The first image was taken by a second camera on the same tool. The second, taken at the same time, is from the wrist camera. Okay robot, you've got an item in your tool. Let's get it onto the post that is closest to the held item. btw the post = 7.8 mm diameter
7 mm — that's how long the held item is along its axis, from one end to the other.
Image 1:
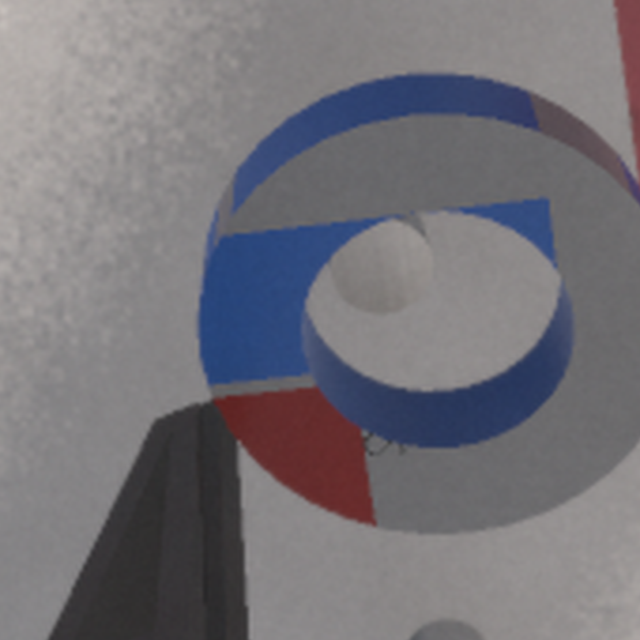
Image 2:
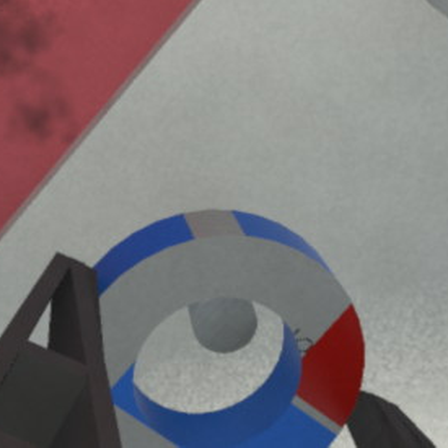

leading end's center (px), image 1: (430,279)
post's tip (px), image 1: (382,266)
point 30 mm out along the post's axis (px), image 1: (438,511)
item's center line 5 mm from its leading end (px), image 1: (435,319)
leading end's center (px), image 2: (204,341)
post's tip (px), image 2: (224,324)
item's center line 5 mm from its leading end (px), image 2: (214,366)
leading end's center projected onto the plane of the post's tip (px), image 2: (198,316)
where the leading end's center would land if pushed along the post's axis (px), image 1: (420,245)
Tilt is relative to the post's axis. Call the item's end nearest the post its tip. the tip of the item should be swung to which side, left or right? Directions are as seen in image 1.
left
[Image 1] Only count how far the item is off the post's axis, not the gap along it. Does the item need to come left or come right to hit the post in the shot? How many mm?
Left, 3.3 mm
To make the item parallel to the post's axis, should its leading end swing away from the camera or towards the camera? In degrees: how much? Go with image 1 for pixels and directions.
3° away
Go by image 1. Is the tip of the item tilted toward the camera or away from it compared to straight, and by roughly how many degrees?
Toward the camera, 3°
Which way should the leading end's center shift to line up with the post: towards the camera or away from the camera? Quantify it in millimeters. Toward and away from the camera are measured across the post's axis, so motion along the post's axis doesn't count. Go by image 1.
0.9 mm away
